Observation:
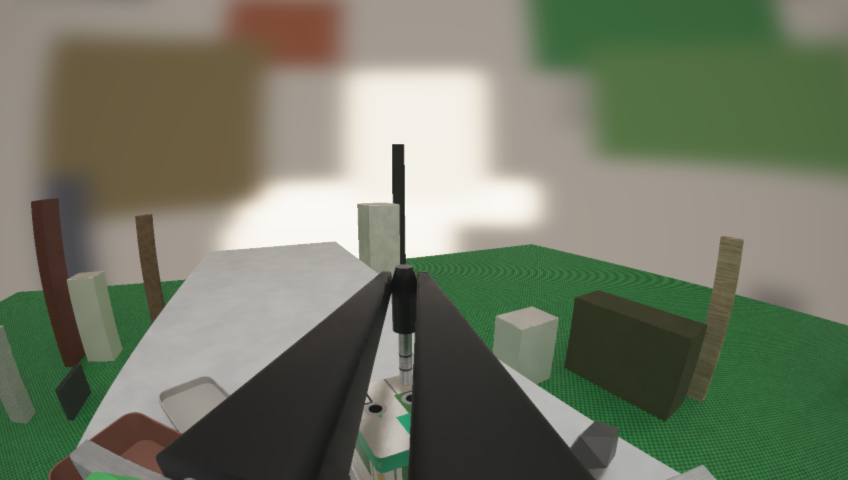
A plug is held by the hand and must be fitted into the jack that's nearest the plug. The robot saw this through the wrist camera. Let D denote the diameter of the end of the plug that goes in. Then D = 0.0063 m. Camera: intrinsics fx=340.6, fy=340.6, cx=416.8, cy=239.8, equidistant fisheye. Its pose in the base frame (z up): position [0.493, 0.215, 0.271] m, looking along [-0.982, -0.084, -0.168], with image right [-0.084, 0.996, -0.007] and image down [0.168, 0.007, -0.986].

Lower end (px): x=406, y=383
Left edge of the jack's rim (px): x=405, y=398
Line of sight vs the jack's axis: 53.8°
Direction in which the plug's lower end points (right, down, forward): [0.00, 0.99, 0.17]
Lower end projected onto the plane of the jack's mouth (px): x=406, y=393
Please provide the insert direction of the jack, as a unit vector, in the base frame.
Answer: [0.00, 0.00, -1.00]
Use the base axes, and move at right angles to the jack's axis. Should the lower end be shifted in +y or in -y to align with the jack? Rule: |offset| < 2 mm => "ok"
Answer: +y
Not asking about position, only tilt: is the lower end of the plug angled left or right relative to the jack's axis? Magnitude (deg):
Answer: Left, 0.2°
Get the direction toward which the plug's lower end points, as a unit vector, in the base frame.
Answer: [0.00, 0.00, -1.00]
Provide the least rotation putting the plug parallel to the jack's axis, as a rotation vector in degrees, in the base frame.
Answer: [0, 0, 0]
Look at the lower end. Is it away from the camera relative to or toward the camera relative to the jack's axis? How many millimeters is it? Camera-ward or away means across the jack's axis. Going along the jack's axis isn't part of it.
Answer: Away, 4.7 mm
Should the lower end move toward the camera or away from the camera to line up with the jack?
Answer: Toward
